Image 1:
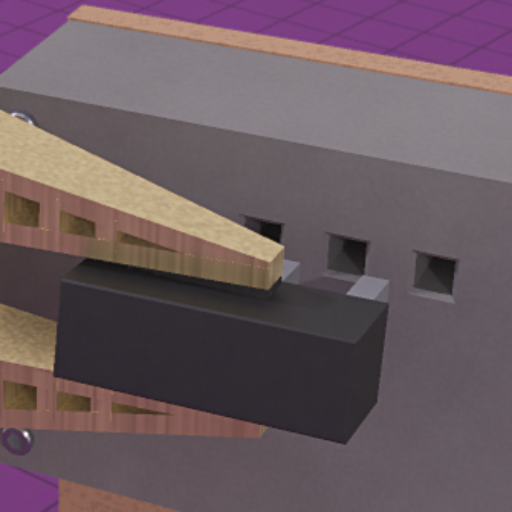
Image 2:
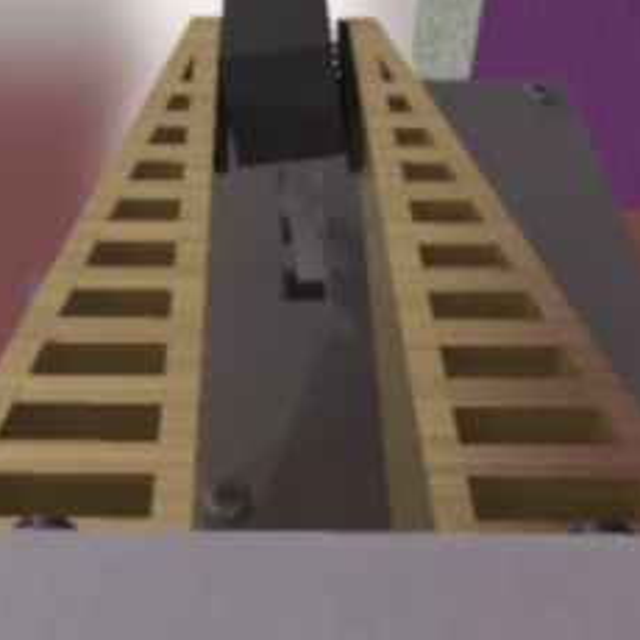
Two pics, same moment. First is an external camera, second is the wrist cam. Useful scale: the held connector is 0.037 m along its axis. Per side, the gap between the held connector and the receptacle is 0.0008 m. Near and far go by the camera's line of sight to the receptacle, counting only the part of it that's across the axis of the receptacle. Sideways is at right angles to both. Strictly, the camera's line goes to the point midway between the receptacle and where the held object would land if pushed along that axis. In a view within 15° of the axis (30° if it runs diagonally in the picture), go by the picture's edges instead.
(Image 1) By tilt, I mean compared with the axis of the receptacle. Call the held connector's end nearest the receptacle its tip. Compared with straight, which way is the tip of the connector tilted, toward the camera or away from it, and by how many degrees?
Away from the camera, 8°

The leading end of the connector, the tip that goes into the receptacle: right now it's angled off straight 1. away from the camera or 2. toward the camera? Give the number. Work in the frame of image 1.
1

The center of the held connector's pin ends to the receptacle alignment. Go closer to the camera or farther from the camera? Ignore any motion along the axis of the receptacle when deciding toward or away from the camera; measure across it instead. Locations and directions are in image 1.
closer

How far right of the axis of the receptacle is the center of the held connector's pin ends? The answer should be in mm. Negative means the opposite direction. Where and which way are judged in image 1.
-5.0

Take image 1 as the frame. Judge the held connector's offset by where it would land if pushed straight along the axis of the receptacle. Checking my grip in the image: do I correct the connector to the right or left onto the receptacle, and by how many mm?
Right, 5.0 mm
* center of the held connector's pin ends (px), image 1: (286, 272)
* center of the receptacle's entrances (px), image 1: (345, 258)
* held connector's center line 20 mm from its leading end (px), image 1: (241, 317)
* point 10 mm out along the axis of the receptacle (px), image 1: (321, 289)
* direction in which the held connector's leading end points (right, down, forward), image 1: [0.44, -0.22, 0.87]
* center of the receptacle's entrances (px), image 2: (303, 228)
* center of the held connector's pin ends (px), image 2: (308, 215)
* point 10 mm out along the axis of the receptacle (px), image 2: (304, 172)
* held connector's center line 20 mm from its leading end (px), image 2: (289, 92)
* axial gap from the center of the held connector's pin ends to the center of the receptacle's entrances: 6.9 mm
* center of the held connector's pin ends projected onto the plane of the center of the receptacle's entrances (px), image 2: (307, 254)
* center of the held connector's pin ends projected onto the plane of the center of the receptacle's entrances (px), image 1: (303, 251)

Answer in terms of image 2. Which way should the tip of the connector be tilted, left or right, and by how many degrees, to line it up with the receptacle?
Left, 9 degrees

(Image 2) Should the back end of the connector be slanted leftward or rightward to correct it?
It should be slanted rightward.
